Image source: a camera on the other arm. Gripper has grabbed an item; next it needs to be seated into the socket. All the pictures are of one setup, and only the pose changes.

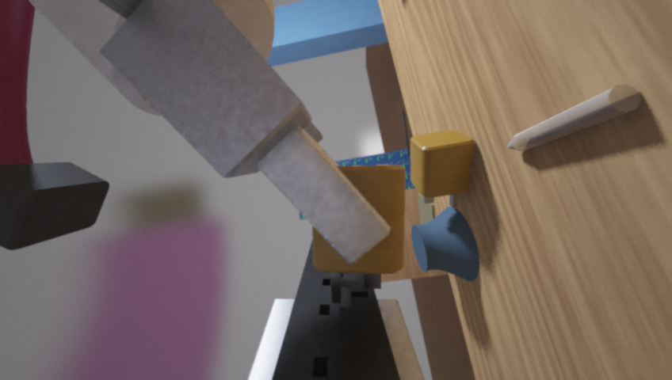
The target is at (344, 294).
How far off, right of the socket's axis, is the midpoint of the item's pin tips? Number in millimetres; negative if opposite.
+6.3
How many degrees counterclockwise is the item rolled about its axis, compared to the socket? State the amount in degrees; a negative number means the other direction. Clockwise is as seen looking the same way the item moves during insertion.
-4
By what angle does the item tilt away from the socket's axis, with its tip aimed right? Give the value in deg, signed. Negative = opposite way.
+1
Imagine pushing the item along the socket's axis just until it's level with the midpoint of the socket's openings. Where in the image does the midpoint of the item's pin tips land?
(357, 294)
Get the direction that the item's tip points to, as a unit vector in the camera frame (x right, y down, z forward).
[0.02, 0.99, 0.11]

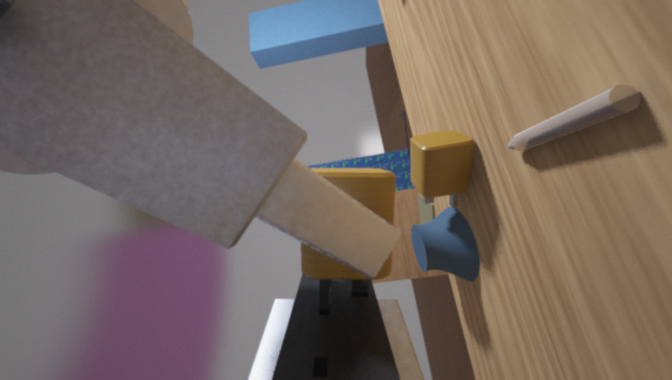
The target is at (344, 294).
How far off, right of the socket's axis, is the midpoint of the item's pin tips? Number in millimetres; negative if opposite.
0.0
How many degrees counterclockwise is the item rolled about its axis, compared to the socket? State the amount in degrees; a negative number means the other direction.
0
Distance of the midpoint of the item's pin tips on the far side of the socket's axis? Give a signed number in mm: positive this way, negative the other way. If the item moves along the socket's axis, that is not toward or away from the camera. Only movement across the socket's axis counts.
0.0
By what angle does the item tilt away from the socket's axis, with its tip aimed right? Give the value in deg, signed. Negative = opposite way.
0
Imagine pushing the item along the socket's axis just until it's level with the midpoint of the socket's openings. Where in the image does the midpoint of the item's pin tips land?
(344, 294)
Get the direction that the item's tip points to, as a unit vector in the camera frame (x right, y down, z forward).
[0.00, 0.99, 0.14]

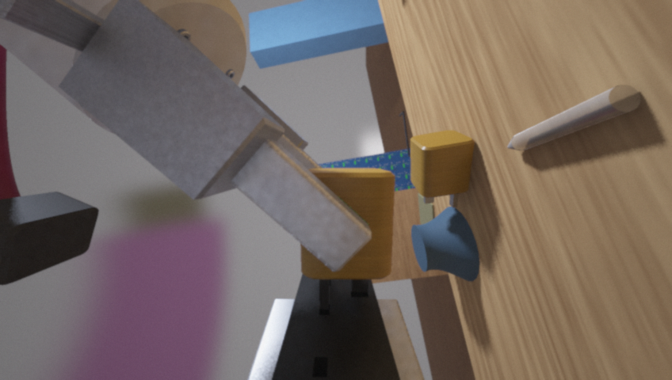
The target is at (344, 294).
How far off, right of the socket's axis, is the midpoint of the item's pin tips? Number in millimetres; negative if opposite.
0.0
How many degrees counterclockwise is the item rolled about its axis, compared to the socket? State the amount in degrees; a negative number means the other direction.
0
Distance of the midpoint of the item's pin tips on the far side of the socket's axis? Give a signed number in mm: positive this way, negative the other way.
0.0
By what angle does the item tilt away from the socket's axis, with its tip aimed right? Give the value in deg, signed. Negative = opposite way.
0
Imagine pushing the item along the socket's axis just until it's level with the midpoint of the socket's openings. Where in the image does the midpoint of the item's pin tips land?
(344, 294)
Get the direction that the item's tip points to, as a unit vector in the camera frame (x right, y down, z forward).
[0.00, 0.99, 0.15]

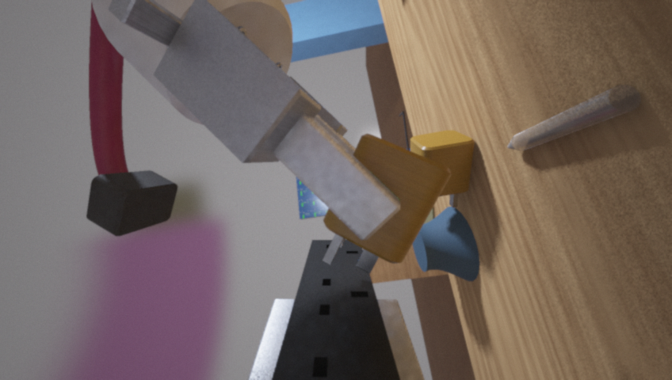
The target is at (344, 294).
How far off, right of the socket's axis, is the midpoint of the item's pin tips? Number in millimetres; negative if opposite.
+2.5
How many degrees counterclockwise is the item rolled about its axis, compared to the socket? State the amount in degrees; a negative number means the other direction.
-15
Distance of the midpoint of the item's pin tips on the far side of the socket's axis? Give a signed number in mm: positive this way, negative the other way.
+5.1
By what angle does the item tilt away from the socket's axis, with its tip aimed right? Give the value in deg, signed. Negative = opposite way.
-24
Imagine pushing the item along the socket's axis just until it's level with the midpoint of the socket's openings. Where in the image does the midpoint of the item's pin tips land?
(349, 288)
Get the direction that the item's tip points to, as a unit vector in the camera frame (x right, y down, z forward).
[-0.41, 0.89, 0.19]

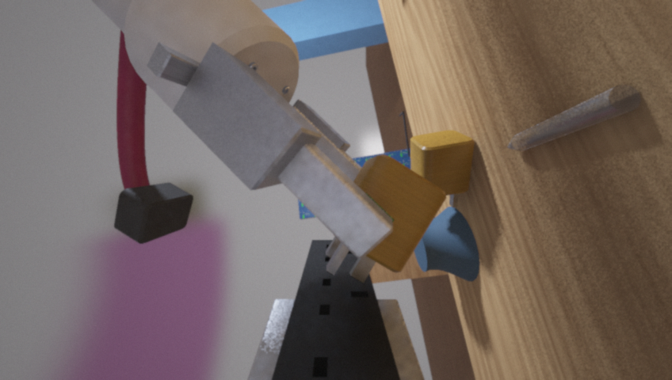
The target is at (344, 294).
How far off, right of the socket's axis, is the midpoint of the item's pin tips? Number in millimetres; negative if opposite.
-0.4
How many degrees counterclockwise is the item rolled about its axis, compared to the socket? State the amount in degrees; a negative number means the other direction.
+2
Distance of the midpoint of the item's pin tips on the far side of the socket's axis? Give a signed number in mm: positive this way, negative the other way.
+7.7
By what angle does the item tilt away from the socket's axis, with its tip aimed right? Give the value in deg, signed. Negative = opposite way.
-31
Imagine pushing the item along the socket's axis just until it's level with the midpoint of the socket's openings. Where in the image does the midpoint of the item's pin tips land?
(343, 285)
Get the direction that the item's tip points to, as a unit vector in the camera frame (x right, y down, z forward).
[-0.52, 0.85, 0.00]

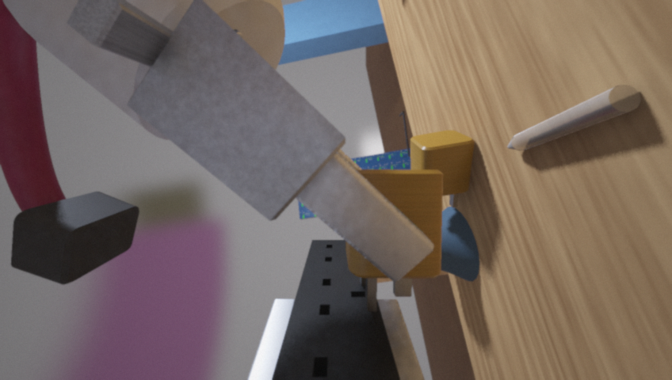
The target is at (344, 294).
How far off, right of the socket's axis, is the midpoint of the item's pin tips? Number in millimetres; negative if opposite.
+20.6
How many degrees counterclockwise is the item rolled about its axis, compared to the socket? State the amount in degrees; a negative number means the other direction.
0
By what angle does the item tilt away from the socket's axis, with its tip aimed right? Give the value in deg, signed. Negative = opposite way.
+1
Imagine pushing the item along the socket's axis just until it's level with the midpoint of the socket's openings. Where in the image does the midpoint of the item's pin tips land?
(386, 297)
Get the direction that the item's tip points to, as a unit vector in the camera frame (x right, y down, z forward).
[0.00, 1.00, 0.04]

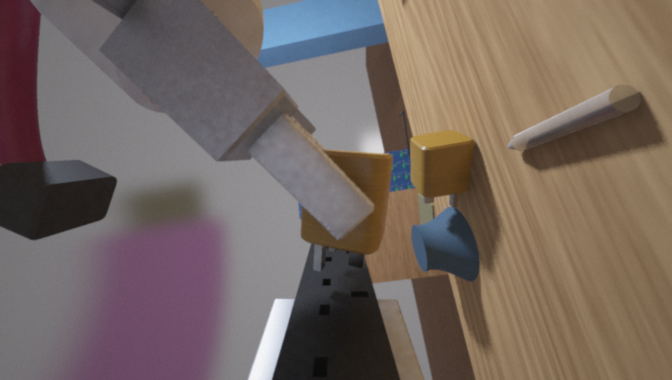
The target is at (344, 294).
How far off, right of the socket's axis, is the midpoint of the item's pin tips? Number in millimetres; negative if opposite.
-1.0
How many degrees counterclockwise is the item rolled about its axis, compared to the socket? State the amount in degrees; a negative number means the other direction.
-19
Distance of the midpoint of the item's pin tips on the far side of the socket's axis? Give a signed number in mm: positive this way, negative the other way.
+12.0
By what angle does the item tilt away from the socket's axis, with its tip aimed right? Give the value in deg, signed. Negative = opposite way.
-4
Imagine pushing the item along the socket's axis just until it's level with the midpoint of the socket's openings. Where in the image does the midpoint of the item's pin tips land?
(342, 280)
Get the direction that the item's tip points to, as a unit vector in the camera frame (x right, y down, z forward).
[-0.06, 0.98, 0.20]

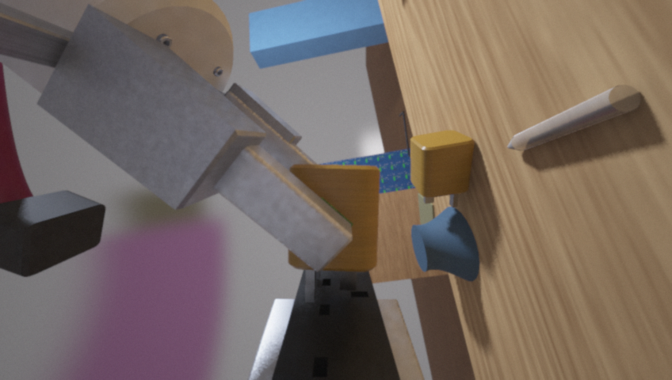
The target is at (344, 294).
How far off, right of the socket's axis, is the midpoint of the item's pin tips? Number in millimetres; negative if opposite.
-6.0
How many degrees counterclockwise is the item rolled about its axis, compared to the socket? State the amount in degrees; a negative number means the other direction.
-2
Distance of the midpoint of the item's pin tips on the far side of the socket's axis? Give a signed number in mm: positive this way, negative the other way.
-0.3
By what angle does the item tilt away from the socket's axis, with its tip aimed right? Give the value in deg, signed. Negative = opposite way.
-1
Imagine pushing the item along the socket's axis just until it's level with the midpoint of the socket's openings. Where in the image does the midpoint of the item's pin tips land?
(332, 294)
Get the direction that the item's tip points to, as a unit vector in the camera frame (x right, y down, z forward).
[-0.02, 1.00, 0.04]
